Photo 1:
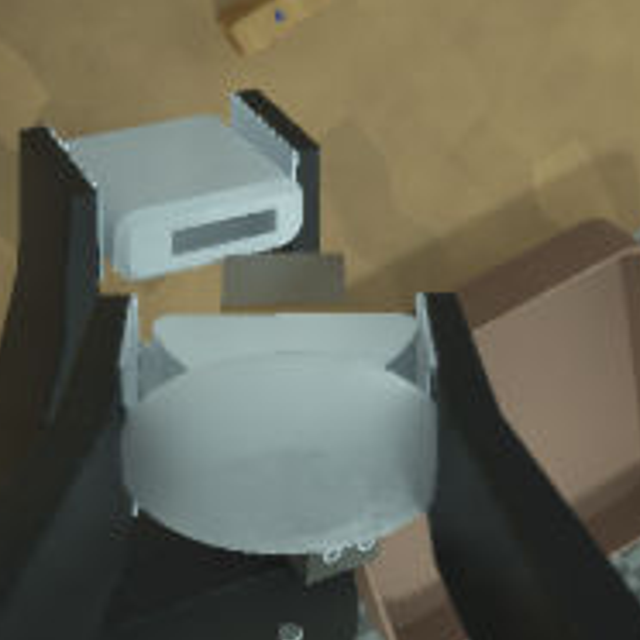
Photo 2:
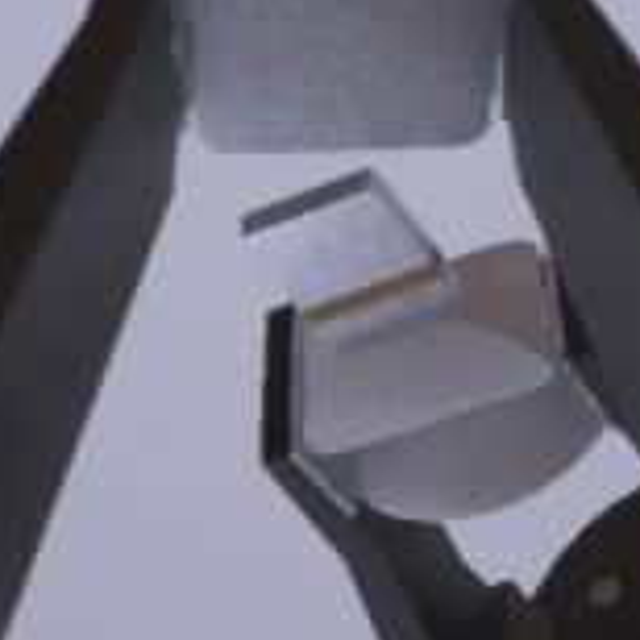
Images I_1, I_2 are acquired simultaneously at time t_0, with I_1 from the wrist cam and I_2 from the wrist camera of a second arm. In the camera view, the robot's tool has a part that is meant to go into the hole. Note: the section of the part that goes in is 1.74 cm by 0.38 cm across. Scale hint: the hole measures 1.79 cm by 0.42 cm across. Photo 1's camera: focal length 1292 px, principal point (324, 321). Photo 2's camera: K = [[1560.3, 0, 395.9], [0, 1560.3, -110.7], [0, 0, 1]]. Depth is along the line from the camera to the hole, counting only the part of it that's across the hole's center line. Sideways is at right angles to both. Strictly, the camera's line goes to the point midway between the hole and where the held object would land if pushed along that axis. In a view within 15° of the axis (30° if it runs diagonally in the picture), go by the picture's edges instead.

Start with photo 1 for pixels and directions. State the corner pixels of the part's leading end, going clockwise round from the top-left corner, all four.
(226, 253), (340, 253), (340, 274), (227, 275)

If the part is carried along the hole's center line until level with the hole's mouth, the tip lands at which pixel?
(244, 227)

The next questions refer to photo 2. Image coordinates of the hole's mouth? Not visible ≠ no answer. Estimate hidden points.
(329, 121)

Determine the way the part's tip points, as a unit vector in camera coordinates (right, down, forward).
[-0.46, -0.70, -0.54]

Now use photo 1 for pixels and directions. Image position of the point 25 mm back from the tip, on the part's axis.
(285, 360)

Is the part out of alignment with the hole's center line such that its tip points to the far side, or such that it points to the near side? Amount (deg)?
18 degrees to the far side

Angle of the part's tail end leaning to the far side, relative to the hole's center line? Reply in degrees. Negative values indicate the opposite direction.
-18

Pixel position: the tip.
(283, 264)

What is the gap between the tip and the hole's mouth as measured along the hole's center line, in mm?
13

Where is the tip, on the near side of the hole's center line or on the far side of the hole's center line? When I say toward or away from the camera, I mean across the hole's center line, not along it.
Far side

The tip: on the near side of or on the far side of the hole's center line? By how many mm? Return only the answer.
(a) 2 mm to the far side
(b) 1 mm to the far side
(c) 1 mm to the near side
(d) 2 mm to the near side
a

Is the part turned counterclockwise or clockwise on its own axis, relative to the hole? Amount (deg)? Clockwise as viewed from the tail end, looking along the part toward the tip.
1 degree counterclockwise

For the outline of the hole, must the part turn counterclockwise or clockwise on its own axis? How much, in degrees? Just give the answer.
1 degree clockwise

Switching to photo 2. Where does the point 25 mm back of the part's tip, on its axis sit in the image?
(406, 324)

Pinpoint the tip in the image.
(304, 203)

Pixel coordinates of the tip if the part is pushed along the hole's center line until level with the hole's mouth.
(299, 123)

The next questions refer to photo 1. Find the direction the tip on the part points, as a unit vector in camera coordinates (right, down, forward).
[-0.03, -0.54, 0.84]

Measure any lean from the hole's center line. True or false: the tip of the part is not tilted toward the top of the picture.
False

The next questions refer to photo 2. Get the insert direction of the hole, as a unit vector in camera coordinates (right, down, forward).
[0.00, -0.80, -0.61]

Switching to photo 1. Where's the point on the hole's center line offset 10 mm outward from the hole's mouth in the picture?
(255, 260)

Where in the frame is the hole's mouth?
(225, 231)

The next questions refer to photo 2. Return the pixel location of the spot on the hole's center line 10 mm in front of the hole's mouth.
(332, 184)
